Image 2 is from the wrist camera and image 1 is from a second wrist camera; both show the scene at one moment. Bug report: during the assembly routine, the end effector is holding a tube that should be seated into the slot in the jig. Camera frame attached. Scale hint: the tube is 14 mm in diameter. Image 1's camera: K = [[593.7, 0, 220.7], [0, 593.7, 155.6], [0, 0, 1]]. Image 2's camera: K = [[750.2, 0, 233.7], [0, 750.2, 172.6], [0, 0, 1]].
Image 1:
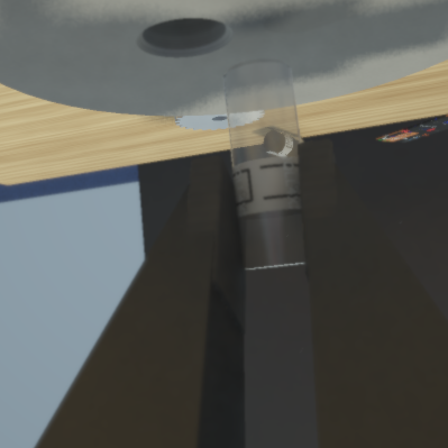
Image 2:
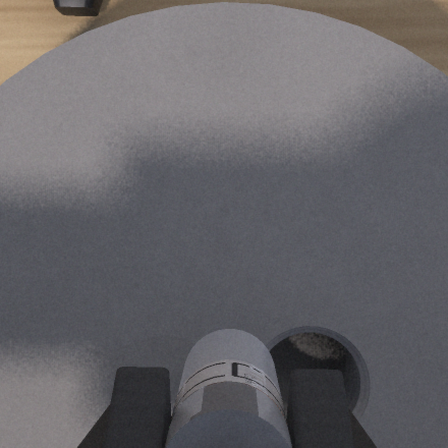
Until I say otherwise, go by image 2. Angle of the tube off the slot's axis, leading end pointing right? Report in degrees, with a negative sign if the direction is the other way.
0
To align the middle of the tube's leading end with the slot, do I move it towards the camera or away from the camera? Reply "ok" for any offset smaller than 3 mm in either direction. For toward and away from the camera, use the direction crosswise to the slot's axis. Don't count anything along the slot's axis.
Away
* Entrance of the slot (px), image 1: [185, 39]
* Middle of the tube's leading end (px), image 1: [256, 70]
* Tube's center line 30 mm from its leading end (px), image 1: [274, 216]
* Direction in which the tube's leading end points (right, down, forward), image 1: [-0.10, -0.97, 0.20]
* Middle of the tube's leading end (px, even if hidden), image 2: [229, 372]
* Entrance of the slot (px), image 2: [309, 386]
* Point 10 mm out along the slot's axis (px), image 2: [316, 405]
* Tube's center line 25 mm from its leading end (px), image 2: [228, 429]
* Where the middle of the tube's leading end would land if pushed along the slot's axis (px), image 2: [229, 359]
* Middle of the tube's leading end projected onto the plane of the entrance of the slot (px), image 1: [252, 34]
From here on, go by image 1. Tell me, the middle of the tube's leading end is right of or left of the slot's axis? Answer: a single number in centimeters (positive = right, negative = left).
1.38
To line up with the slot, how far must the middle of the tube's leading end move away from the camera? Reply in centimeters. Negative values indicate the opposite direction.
-0.13
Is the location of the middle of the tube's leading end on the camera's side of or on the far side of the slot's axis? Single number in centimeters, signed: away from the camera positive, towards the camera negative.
0.13
